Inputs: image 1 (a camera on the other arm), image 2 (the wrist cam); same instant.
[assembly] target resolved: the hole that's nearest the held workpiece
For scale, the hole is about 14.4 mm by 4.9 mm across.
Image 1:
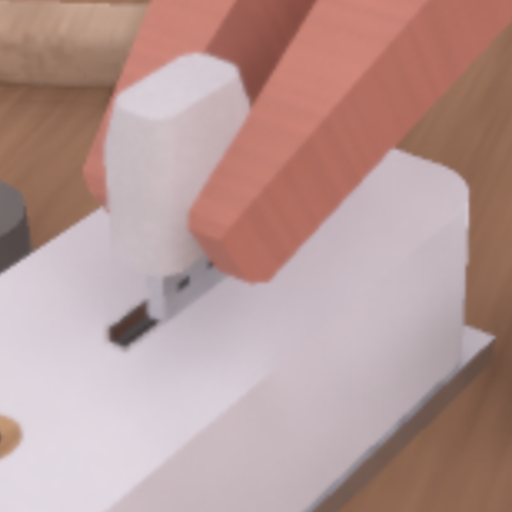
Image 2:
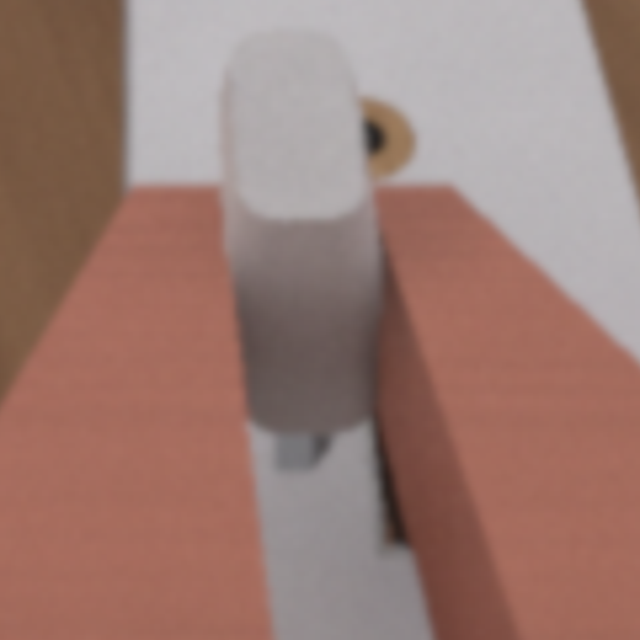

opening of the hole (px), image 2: (406, 457)
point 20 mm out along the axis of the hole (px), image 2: (424, 297)
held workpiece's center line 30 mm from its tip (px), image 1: (177, 87)
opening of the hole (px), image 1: (146, 316)
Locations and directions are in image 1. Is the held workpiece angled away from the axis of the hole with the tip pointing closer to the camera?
no
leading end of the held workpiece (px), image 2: (299, 385)
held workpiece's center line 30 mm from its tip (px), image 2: (294, 122)
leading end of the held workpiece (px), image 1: (186, 293)
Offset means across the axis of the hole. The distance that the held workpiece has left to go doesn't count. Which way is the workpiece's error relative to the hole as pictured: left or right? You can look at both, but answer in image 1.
Right
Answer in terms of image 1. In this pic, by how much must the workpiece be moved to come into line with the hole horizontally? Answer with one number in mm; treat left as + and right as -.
+5.6 mm
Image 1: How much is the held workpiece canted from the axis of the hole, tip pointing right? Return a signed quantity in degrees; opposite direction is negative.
-2
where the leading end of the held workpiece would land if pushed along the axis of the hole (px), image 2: (295, 444)
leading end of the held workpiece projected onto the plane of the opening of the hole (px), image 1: (190, 340)
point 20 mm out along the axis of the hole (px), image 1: (132, 189)
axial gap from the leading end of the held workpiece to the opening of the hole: 7.8 mm
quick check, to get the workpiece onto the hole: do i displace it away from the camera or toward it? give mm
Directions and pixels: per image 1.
away from the camera, 6.6 mm
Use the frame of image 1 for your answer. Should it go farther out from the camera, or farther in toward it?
Farther out from the camera, 6.6 mm.
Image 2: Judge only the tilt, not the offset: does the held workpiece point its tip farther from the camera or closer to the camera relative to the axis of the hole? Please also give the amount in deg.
farther, 1°
